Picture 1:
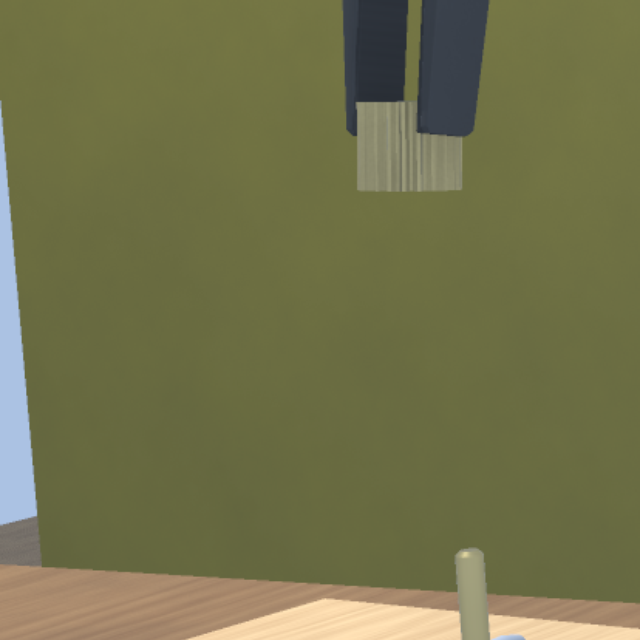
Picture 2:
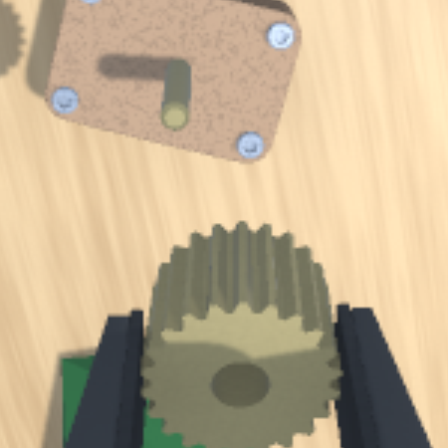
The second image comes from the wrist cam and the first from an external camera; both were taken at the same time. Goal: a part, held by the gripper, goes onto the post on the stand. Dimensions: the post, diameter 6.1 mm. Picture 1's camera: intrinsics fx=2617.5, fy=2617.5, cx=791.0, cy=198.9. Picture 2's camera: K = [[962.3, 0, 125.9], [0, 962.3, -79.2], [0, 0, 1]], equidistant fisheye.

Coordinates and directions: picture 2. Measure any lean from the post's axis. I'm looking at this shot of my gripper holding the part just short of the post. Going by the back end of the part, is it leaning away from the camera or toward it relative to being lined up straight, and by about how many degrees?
Away from the camera, 4°

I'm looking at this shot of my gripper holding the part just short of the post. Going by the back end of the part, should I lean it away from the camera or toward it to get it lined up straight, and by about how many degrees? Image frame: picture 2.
Toward the camera, 4°

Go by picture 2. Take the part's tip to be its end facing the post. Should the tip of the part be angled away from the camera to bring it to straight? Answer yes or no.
yes

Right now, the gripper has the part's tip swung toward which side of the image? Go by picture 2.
Right

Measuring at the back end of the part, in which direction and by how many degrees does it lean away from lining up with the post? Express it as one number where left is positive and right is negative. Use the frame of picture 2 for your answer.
+2°

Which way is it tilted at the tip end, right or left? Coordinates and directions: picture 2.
right

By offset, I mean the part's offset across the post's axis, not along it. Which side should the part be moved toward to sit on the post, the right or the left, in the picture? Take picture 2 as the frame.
left

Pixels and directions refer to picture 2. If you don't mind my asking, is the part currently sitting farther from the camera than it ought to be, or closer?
closer

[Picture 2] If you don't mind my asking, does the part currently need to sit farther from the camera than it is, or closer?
farther

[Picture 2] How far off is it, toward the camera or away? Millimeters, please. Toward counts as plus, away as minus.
+1 mm
